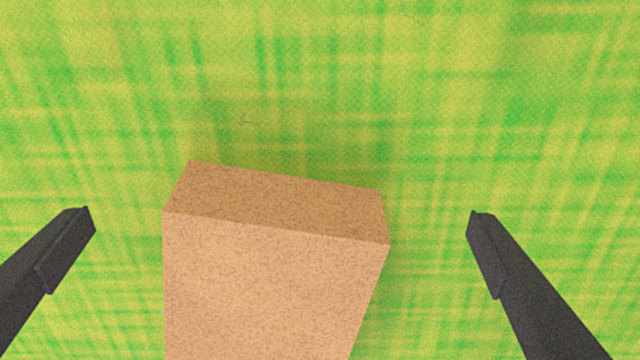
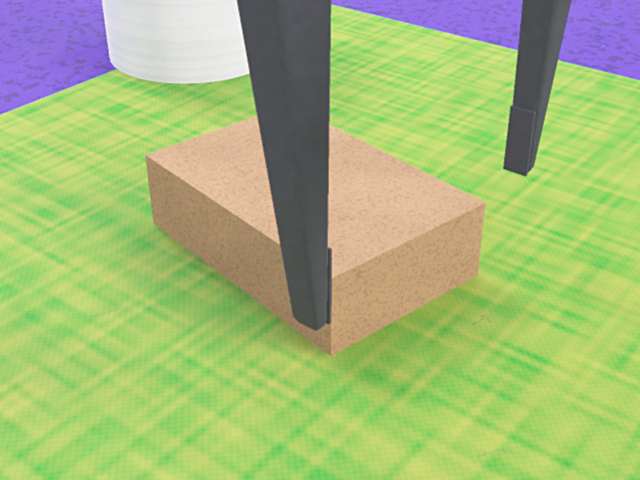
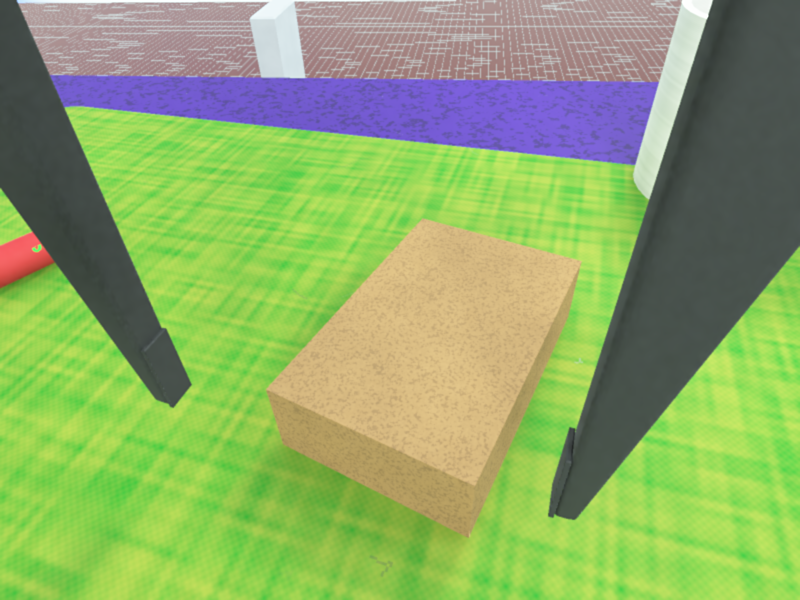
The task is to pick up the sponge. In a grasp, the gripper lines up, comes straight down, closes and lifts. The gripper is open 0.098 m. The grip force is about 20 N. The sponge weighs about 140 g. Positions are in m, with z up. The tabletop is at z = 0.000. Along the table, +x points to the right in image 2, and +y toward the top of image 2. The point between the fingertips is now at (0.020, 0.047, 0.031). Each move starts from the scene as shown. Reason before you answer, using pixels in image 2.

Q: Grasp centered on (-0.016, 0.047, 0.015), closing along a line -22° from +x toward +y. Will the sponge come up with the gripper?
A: Open fingertips: (159, 246) and (465, 316)
Their height above the table: 0.015 m
Way in: clear.
The fingers overlap it by 0.012 m from their tips.
They meet a corner or a slope.
That's too steep for friction to hold.
Answer: No.

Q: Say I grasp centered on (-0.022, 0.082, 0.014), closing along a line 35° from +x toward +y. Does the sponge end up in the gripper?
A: Open fingertips: (149, 272) and (399, 180)
Their height above the table: 0.014 m
Way in: clear.
The fingers overlap it by 0.013 m from their tips.
Width at the pads: 0.064 m
Once gripped, the pads press on it head-on.
Weight: about 140 g
Center of mass: (307, 213), 0.001 m horizontally from the middle of where it's gripped
The pads can hold that.
Answer: Yes.
